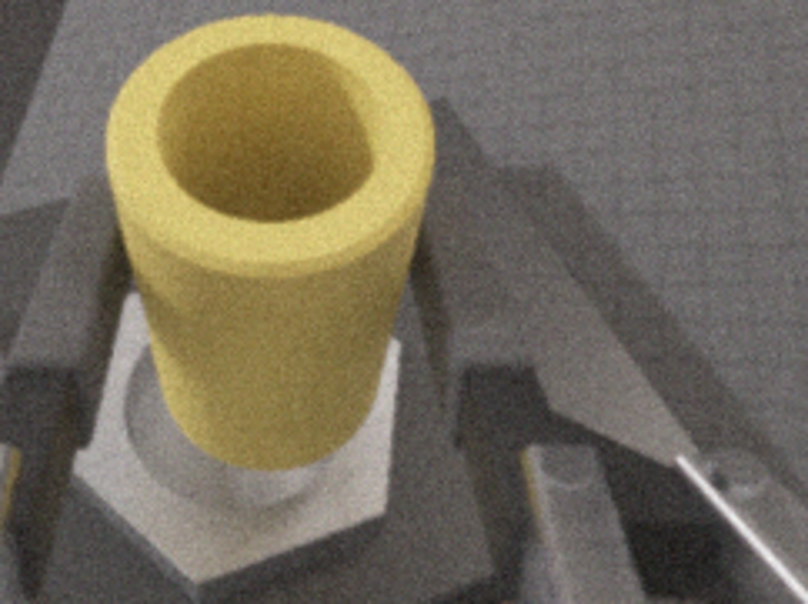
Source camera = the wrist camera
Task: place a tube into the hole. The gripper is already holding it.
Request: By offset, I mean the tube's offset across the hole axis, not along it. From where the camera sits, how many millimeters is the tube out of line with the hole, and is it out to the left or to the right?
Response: 6.3 mm, to the right
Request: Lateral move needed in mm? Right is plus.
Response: -6.3 mm
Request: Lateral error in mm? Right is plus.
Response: 6.3 mm
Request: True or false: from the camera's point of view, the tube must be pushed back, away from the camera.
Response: True
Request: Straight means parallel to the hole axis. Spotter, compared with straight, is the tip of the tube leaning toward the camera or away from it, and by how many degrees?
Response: Away from the camera, 6°
